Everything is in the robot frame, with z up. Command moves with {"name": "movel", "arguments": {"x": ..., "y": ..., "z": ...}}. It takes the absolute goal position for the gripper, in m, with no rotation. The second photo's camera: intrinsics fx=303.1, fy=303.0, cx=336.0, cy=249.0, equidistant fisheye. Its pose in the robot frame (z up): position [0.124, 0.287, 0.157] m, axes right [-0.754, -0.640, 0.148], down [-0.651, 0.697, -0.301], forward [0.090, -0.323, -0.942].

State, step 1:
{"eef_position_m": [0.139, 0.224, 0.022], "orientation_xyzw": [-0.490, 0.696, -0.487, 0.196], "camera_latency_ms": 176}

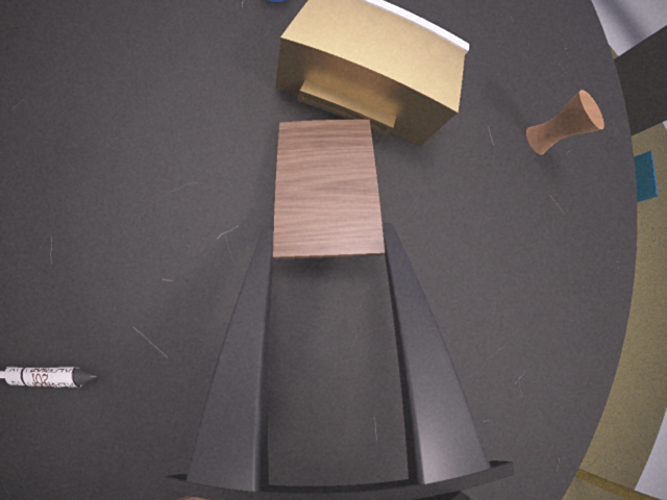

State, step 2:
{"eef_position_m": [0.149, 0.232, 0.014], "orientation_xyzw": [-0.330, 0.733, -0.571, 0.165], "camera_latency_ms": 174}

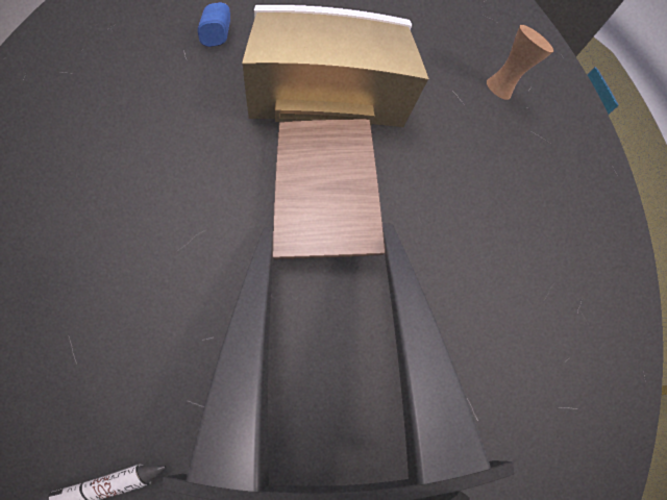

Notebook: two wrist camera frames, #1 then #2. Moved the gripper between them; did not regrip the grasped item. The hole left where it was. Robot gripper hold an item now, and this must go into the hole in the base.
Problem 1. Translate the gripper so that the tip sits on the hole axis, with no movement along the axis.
{"name": "movel", "arguments": {"x": 0.149, "y": 0.232, "z": 0.014}}
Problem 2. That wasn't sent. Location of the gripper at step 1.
[0.139, 0.224, 0.022]
